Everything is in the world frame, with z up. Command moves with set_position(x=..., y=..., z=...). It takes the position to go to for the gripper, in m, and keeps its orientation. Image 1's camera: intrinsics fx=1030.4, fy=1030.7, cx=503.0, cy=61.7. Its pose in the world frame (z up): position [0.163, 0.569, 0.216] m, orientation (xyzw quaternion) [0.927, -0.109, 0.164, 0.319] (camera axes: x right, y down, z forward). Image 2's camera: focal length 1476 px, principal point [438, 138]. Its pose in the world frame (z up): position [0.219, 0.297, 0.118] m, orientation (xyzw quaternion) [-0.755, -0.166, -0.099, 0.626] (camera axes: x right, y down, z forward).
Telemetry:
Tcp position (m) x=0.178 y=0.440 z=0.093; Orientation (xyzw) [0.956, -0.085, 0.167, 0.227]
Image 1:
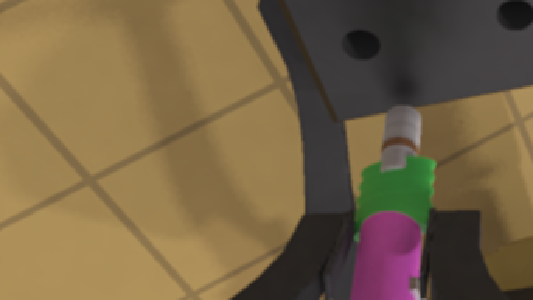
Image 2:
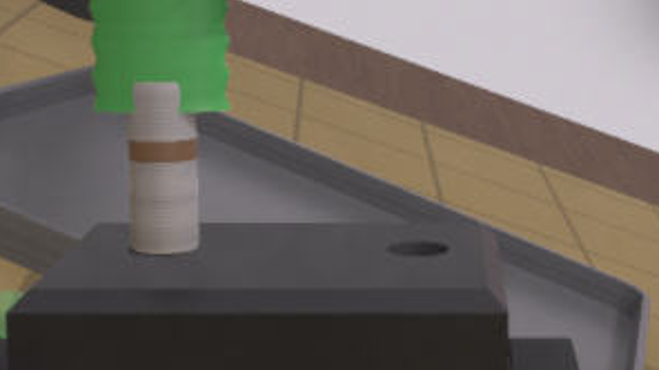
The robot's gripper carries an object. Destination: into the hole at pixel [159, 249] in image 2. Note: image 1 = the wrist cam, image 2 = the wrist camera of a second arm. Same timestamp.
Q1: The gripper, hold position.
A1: set_position(x=0.178, y=0.440, z=0.093)

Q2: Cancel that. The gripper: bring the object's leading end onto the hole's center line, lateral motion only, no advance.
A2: set_position(x=0.173, y=0.455, z=0.091)

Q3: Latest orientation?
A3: [0.956, -0.085, 0.167, 0.227]
